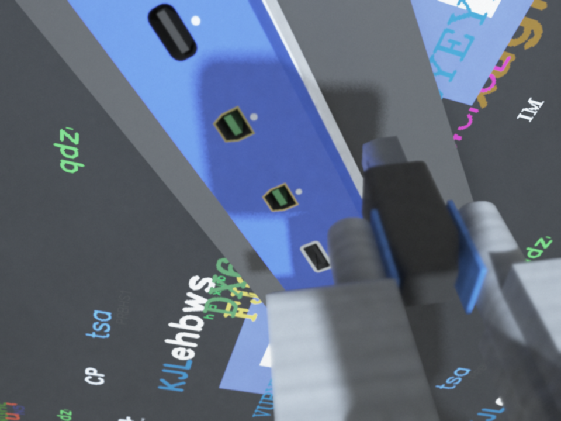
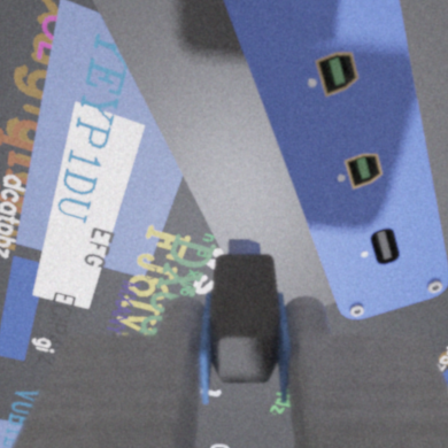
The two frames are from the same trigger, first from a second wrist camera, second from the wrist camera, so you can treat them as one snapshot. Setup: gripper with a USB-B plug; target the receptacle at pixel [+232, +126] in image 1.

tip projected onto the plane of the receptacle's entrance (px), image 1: (358, 93)
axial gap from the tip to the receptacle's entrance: 29.7 mm
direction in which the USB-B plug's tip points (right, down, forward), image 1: [-0.08, -0.71, 0.70]
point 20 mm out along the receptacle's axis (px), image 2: (384, 206)
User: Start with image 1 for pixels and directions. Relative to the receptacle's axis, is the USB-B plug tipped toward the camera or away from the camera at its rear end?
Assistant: away
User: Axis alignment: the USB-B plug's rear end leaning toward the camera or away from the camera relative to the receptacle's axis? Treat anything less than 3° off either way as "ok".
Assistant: away
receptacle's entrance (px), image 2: (364, 169)
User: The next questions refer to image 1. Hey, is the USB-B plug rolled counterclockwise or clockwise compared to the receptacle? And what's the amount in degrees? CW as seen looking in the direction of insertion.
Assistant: clockwise, 21°
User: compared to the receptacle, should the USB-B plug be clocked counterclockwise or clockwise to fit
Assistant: counterclockwise
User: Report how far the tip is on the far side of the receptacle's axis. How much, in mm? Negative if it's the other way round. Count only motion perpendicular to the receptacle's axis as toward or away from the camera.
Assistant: -5.7
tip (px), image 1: (378, 151)
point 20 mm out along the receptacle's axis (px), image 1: (228, 165)
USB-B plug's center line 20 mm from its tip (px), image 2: (244, 303)
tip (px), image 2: (244, 253)
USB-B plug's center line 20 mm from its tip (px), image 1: (402, 216)
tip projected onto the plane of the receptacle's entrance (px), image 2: (239, 191)
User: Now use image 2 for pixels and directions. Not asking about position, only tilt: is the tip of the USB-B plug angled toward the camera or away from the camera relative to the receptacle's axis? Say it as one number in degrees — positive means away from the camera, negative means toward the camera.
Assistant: 7
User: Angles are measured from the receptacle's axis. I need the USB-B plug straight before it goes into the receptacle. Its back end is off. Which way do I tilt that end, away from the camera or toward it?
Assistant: Away from the camera.
